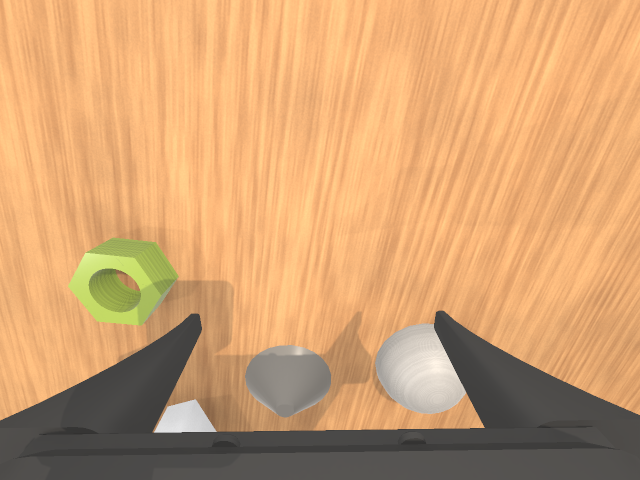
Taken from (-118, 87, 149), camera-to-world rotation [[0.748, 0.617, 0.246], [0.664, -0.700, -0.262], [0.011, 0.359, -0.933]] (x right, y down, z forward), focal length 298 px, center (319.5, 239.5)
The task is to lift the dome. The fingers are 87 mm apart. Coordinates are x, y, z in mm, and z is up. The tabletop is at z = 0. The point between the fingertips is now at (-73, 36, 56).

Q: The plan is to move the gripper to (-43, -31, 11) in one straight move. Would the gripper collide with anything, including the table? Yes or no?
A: No
